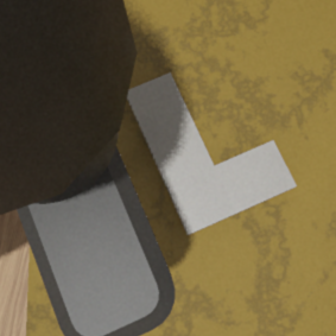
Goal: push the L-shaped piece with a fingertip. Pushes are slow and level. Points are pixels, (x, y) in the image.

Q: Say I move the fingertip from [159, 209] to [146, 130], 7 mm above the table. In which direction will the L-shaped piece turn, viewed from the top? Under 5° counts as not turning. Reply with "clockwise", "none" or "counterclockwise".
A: clockwise
